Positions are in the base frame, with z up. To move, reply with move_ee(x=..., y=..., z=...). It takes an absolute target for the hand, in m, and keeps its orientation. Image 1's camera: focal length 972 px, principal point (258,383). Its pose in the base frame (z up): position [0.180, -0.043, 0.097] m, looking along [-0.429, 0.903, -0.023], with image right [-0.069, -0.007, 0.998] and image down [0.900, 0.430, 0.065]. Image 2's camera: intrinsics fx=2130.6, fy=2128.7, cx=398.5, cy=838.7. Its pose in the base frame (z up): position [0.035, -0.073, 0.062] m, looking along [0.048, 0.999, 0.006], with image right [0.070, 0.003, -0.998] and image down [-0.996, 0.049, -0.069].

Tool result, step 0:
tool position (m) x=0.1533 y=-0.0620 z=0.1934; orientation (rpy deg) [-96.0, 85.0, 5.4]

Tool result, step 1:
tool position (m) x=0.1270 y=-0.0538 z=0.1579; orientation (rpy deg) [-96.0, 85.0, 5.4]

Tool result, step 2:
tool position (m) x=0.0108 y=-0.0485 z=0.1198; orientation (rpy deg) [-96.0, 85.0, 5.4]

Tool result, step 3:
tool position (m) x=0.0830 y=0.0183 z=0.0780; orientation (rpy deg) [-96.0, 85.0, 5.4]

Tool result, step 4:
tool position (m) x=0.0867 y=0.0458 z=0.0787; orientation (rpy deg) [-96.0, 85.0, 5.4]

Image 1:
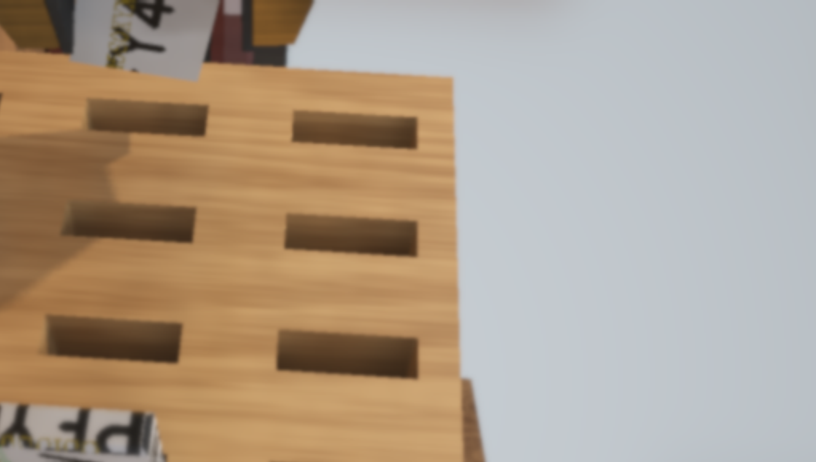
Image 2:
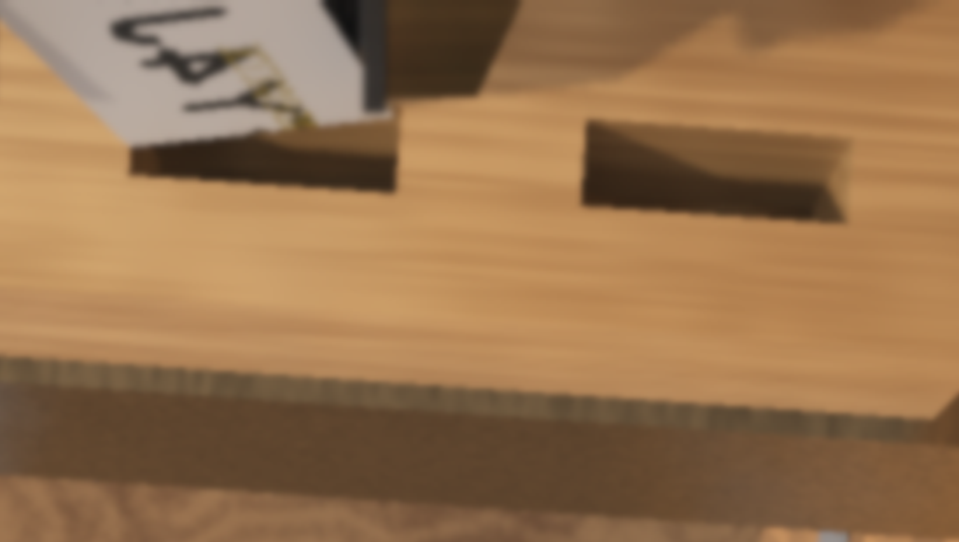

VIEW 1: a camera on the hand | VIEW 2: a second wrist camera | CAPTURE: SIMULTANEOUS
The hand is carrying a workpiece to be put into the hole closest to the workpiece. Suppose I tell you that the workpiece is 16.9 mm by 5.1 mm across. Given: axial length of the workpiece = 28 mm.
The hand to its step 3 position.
move_ee(x=0.0830, y=0.0183, z=0.0780)
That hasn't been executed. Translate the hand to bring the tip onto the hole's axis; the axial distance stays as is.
move_ee(x=0.0875, y=0.0458, z=0.0793)
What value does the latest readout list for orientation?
[-96.0, 85.0, 5.4]
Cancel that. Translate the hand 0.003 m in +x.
move_ee(x=0.0897, y=0.0458, z=0.0787)
